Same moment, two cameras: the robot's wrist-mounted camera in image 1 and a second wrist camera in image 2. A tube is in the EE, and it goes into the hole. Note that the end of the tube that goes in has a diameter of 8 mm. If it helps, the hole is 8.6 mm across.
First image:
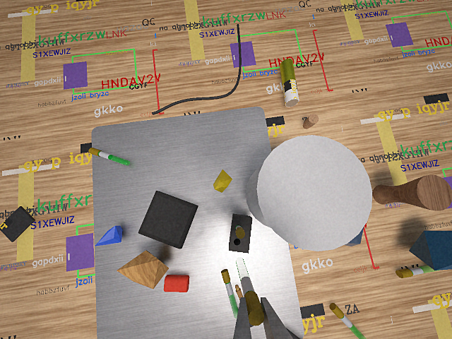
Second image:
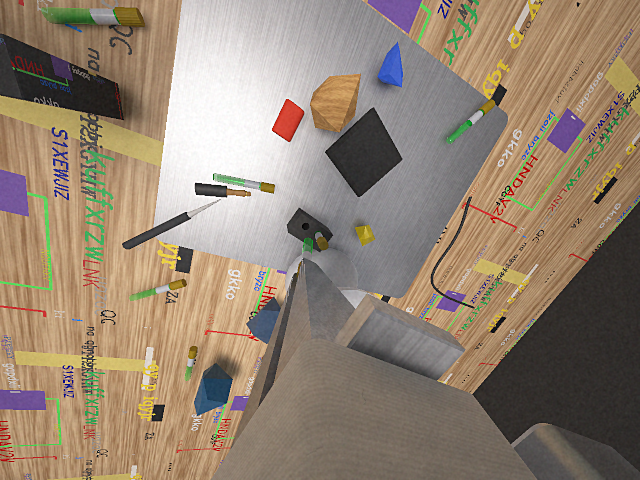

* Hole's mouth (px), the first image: [237, 241]
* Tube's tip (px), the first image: [239, 260]
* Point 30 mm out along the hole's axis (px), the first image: [238, 249]
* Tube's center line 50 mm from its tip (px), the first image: [251, 302]
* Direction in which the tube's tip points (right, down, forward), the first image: [-0.11, -0.03, 0.99]
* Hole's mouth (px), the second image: [305, 226]
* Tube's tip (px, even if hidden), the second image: [308, 241]
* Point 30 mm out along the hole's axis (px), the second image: [309, 235]
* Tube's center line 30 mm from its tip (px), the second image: [306, 255]
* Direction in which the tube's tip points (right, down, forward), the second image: [-0.04, -0.43, 0.90]
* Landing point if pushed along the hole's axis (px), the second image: [302, 224]
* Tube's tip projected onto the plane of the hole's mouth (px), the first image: [237, 245]

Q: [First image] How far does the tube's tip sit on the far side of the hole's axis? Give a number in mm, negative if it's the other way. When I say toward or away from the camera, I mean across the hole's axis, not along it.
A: 5

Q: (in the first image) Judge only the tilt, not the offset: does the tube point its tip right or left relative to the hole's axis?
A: Left

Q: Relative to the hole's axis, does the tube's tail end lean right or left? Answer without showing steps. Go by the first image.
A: Right

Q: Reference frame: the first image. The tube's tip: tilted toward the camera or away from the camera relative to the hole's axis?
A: Toward

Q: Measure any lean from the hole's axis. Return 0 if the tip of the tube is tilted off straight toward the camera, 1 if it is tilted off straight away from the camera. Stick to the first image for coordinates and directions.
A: 0

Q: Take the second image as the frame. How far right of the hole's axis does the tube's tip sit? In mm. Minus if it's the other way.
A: -3

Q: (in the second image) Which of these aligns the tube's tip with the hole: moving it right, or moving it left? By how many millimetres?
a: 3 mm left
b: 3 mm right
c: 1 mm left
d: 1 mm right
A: b
